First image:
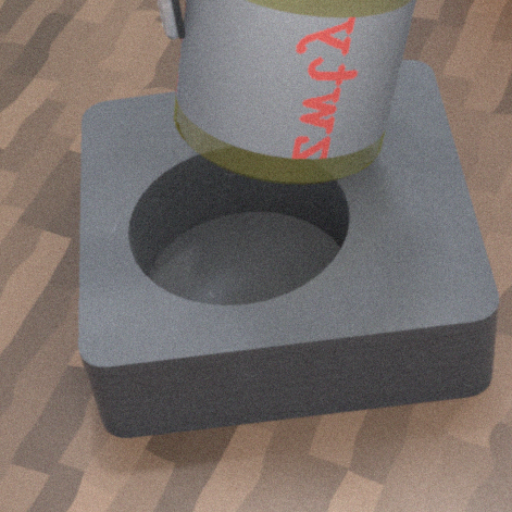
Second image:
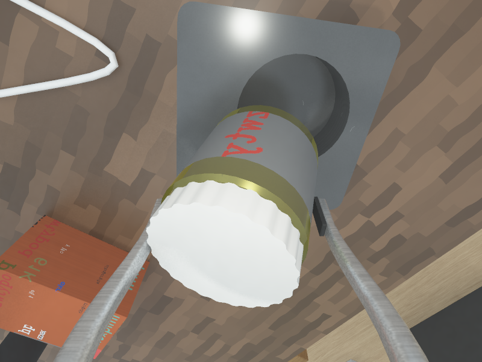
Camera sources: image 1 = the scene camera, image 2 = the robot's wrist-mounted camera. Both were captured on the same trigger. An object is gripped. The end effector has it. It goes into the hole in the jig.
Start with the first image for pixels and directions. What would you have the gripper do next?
Swing the object's tail end 14.0° left and 10.4° towards the camera, pivoting on its leading end. Shift the object 15.4 mm left and 22.7 mm towards the camera. Then guide it straight in.
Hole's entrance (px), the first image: (237, 220)
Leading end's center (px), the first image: (277, 130)
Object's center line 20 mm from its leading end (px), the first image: (287, 72)
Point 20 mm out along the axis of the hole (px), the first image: (230, 173)
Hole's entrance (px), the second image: (292, 115)
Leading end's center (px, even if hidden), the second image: (262, 155)
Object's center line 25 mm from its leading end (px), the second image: (252, 180)
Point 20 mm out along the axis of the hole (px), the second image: (298, 125)
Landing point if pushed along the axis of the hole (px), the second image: (261, 146)
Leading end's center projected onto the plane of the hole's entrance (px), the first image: (280, 164)
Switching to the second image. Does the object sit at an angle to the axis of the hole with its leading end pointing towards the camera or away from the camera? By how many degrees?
3.1° towards
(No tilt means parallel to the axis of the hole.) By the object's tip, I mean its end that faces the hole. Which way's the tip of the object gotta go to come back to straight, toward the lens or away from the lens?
Away
